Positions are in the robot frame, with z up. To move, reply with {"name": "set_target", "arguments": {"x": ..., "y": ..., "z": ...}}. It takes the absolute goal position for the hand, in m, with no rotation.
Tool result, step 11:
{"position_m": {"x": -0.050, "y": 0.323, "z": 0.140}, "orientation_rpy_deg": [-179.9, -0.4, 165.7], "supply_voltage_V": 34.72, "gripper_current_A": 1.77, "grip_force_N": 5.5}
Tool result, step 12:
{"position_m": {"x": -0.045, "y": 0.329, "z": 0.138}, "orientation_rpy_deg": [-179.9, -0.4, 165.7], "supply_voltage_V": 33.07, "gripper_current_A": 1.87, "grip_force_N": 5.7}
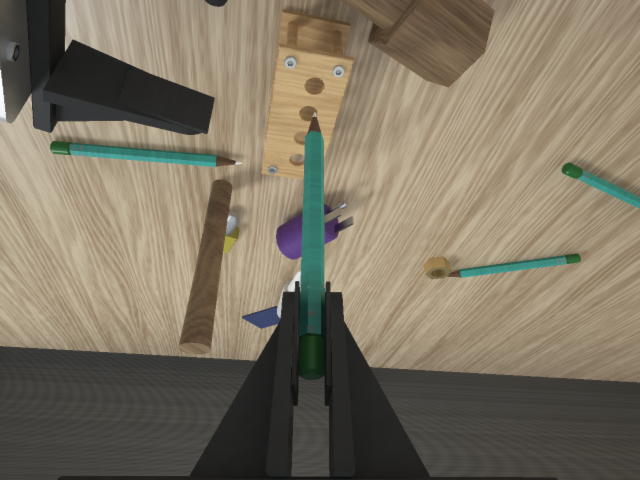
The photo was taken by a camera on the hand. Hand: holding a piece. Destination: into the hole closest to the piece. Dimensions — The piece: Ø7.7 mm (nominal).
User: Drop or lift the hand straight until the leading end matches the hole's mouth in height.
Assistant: {"name": "set_target", "arguments": {"x": -0.045, "y": 0.329, "z": 0.120}}
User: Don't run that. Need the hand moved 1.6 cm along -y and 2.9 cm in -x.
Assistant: {"name": "set_target", "arguments": {"x": -0.074, "y": 0.313, "z": 0.138}}
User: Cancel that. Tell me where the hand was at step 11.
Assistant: {"x": -0.050, "y": 0.323, "z": 0.140}
